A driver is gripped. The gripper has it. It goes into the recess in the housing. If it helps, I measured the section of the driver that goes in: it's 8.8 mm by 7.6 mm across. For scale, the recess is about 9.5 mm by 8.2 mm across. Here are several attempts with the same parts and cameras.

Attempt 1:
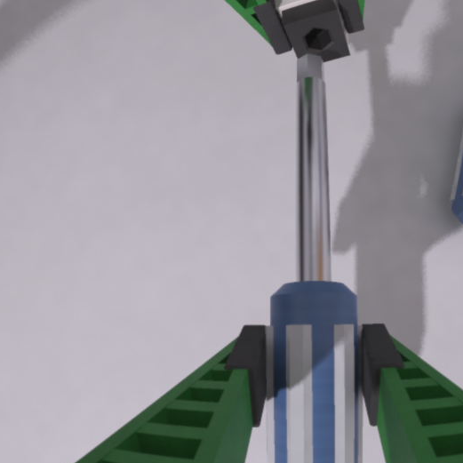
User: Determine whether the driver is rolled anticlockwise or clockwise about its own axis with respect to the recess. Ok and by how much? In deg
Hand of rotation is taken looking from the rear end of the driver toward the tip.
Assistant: clockwise, 3.6°
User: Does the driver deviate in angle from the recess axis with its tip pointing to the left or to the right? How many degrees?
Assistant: right, 8.2°
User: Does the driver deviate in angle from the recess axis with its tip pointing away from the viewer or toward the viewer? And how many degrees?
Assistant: toward, 14.1°
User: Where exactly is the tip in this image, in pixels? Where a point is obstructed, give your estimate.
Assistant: [310, 61]
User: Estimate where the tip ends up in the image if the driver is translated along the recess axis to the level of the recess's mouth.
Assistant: [306, 42]
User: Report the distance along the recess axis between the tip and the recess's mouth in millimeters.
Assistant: 12 mm

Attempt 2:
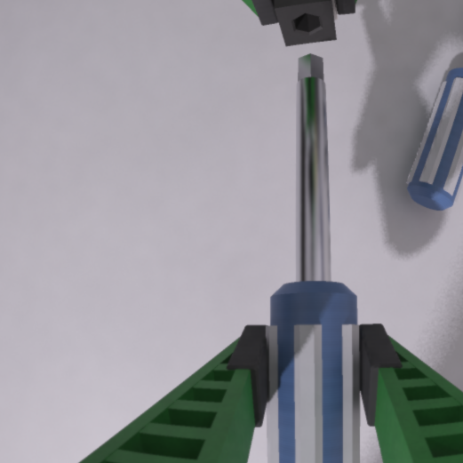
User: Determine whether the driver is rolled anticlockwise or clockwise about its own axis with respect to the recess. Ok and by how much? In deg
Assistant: clockwise, 6.9°
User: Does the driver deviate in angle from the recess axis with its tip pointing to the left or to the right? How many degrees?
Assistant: right, 3.1°
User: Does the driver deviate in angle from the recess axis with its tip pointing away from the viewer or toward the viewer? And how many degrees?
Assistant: away, 1.6°
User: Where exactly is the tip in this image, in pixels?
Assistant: [310, 61]
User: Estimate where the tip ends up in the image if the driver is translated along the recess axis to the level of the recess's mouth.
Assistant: [307, 28]
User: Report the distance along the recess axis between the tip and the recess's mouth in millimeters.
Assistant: 15 mm

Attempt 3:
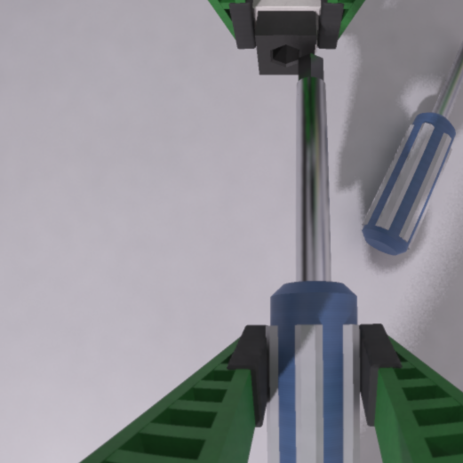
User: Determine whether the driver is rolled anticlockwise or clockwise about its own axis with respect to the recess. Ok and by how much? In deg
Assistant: anticlockwise, 2.2°
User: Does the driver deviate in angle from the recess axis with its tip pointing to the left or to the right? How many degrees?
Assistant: 0.0°
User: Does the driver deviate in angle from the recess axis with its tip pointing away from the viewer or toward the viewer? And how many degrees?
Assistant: 0.0°
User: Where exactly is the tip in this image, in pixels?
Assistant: [310, 61]
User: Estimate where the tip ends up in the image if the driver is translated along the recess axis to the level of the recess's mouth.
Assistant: [310, 57]
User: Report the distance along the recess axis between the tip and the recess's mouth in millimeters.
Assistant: 2 mm

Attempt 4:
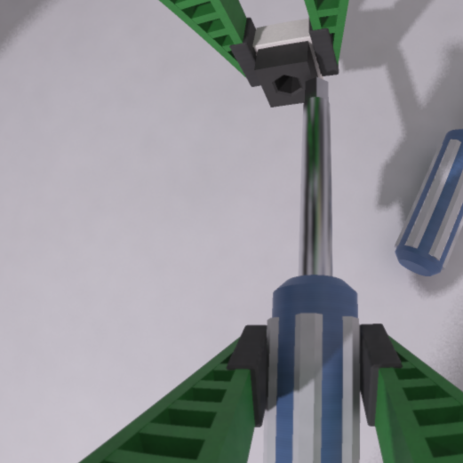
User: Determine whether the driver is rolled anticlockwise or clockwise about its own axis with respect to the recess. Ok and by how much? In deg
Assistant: clockwise, 11.3°
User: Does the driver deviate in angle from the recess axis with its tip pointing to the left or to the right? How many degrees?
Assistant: left, 0.6°
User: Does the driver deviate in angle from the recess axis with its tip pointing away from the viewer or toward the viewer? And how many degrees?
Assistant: toward, 0.2°
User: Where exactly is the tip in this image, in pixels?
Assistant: [316, 85]
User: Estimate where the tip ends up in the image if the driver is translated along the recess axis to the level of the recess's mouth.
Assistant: [316, 83]
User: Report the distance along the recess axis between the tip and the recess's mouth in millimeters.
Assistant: 1 mm

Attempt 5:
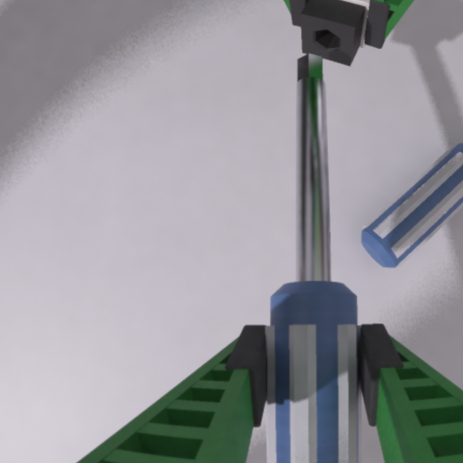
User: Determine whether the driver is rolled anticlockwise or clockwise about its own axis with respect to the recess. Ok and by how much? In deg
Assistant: anticlockwise, 6.7°
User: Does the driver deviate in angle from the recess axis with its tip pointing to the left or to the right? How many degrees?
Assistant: left, 20.8°
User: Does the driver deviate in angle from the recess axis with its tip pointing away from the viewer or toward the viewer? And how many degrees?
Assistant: away, 6.8°
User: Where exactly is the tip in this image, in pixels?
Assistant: [310, 61]
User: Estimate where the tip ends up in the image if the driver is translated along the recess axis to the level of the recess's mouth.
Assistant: [323, 37]
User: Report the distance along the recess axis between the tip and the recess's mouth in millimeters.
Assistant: 12 mm

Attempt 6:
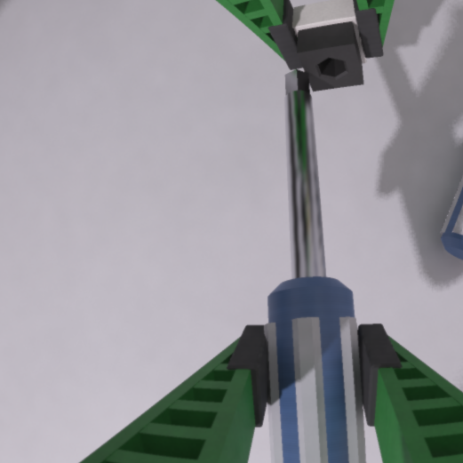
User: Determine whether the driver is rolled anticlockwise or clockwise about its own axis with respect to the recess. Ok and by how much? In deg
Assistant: clockwise, 14.3°
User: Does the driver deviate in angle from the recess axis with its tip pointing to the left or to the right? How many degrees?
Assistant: left, 4.1°
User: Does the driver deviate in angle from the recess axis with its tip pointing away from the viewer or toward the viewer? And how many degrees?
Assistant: away, 0.8°
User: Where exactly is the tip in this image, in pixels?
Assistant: [296, 77]
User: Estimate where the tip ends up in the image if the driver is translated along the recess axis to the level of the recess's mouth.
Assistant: [296, 76]
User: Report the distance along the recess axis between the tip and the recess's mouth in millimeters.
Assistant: 0 mm

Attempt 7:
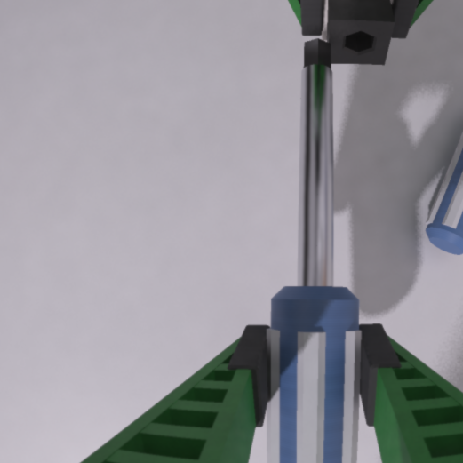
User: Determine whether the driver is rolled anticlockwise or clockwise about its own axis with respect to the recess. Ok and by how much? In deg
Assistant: clockwise, 3.8°
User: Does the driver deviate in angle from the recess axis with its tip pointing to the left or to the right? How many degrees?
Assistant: right, 1.8°
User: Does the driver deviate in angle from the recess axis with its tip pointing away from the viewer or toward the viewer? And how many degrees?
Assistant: toward, 5.4°
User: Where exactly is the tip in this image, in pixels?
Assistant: [317, 45]
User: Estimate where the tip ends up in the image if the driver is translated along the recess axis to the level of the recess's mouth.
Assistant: [317, 44]
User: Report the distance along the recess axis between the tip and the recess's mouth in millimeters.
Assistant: 1 mm
